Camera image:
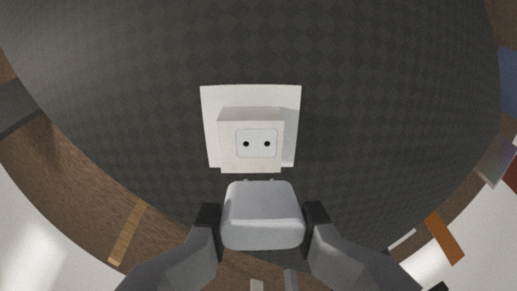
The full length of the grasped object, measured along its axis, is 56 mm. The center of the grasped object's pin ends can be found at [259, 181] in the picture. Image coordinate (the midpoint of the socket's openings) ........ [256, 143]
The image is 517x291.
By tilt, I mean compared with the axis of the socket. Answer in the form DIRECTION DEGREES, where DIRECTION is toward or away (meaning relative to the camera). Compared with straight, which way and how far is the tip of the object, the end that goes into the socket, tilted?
away 12

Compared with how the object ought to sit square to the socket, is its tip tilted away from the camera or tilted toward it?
Away from the camera

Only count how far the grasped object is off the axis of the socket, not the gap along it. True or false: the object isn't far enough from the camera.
False

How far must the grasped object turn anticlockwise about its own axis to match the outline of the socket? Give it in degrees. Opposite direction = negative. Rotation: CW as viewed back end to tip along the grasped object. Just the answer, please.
0

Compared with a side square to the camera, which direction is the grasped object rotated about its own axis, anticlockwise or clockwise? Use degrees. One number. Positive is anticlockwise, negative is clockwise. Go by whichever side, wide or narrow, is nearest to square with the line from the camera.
-4
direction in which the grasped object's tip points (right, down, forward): [-0.03, -0.30, 0.95]
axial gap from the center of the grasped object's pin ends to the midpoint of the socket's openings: 44.6 mm
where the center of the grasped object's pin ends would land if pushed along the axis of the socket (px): [257, 149]
